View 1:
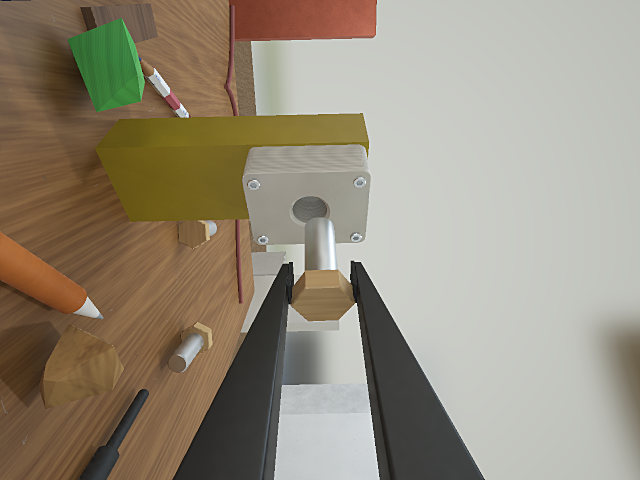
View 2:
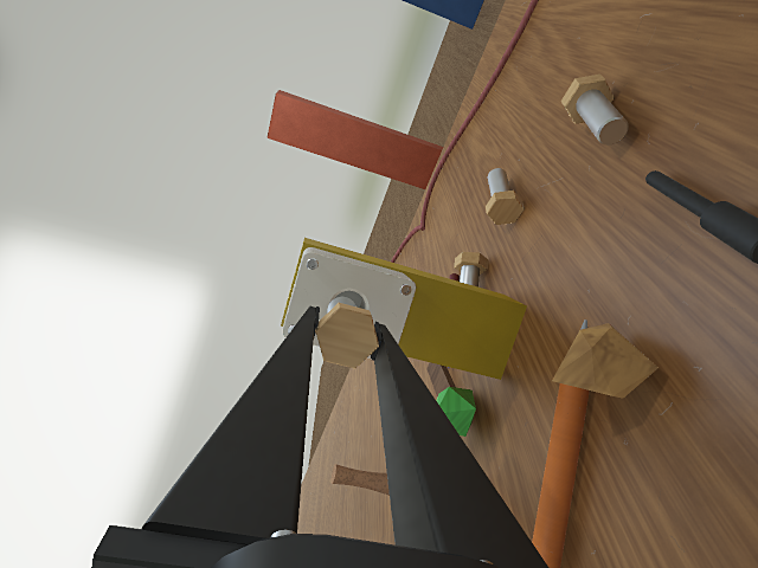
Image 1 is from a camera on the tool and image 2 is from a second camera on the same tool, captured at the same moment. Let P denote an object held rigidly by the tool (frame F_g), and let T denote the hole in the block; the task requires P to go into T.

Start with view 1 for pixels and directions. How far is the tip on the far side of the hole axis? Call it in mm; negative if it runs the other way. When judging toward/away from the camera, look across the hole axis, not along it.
0.2
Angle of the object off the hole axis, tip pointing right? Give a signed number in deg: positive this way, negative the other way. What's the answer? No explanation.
-1
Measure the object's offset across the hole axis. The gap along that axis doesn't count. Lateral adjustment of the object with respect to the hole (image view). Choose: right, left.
Left
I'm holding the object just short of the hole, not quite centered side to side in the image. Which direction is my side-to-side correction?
Leftward.
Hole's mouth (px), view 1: [309, 212]
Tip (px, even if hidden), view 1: [319, 227]
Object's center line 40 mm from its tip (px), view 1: [322, 293]
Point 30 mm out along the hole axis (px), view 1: [309, 254]
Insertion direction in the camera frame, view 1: [-0.01, -0.69, 0.73]
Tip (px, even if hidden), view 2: [342, 310]
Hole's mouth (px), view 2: [349, 307]
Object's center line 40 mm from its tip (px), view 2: [346, 334]
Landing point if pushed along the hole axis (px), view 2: [340, 305]
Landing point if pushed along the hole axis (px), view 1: [318, 212]
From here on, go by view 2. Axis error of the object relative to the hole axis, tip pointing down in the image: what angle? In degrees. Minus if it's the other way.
1
